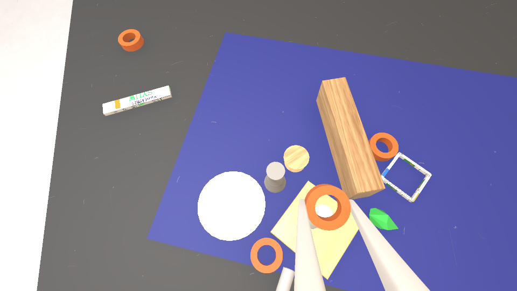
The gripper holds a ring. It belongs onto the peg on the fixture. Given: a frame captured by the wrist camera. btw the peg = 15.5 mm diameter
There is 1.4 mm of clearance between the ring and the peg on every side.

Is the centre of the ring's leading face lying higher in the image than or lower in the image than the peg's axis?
higher
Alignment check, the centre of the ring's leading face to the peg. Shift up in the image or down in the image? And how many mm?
down, 5.3 mm
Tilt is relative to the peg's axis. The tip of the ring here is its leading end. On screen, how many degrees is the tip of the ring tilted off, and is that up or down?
18.9°, up
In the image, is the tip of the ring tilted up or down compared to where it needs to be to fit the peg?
up
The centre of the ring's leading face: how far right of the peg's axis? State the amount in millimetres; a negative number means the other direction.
-1.2
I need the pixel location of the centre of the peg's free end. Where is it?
[323, 214]
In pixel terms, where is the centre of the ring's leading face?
[325, 204]
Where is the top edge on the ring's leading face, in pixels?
[324, 183]
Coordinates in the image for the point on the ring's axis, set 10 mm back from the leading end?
[327, 207]
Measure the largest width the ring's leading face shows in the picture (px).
43 px
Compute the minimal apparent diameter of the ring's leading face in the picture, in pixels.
42 px
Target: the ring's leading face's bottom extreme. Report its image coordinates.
[325, 226]
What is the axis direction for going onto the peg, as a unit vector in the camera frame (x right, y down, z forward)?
[0.02, 0.38, 0.93]
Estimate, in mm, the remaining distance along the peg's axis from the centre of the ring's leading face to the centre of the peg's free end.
Can't tell exactly when looking along the axis: probably 0 to 19 mm. A look from the side would help.
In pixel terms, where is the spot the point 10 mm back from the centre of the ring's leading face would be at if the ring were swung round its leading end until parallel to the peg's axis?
[327, 202]
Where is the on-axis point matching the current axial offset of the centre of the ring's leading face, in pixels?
[327, 212]
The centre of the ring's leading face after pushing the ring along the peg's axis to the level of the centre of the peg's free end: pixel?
[321, 207]
